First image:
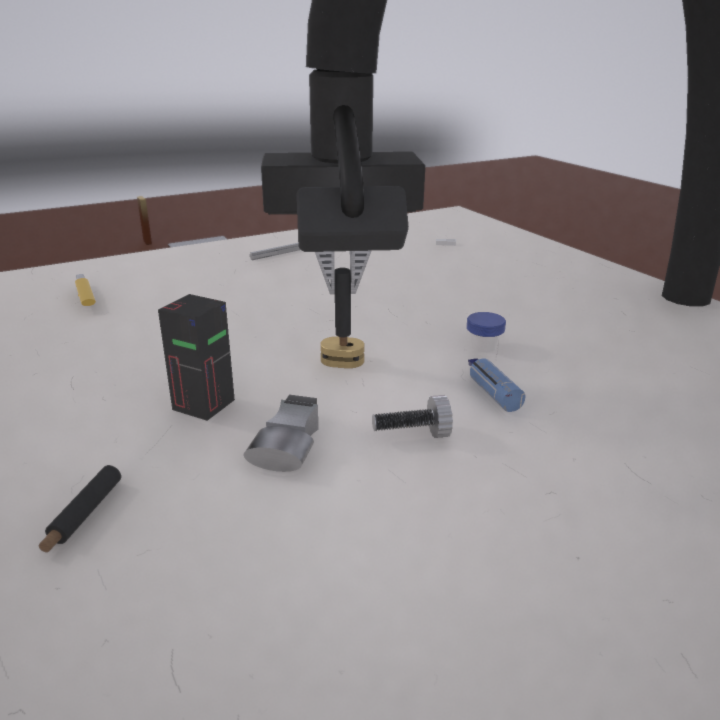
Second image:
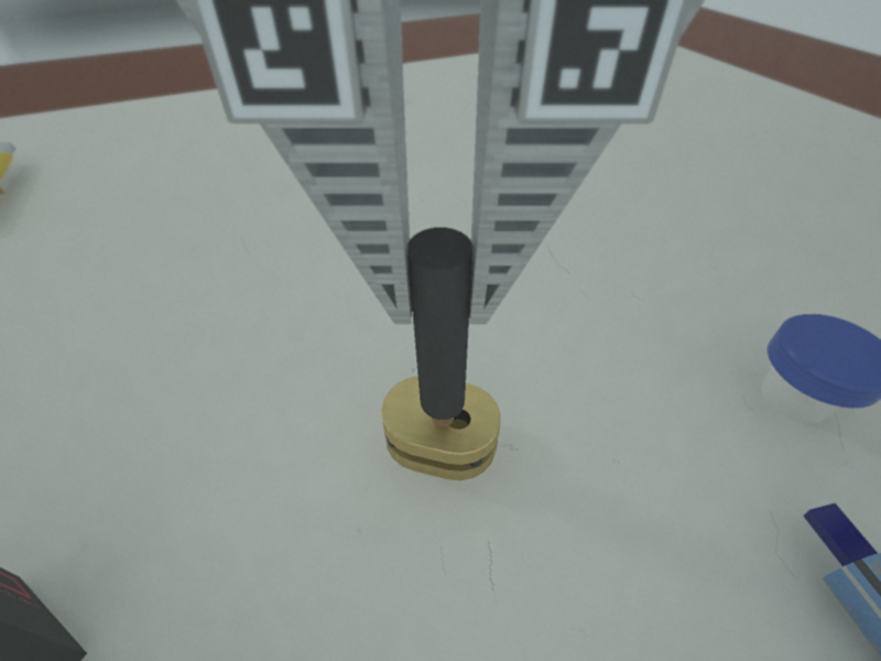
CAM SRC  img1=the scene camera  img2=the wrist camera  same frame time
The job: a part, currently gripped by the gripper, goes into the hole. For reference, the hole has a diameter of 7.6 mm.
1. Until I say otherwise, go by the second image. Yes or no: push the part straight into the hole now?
No. Tilt the part's top 4.2 deg farther from the camera, pivoting on its tip. Shift the part 4.8 mm right. Then push it straight in.
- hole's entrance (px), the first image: (349, 344)
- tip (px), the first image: (343, 344)
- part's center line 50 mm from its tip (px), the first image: (342, 289)
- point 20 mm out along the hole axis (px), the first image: (349, 322)
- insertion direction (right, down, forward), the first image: [-0.01, 0.89, 0.46]
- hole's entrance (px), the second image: (458, 418)
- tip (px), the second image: (442, 417)
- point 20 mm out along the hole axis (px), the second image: (460, 377)
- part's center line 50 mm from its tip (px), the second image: (440, 303)
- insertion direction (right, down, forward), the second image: [0.00, 0.70, 0.71]
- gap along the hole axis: 0.4 mm
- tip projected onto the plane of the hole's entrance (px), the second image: (442, 418)
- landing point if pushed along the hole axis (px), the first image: (343, 344)
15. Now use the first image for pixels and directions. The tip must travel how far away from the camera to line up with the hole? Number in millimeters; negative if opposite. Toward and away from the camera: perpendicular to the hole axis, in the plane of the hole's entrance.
0.3
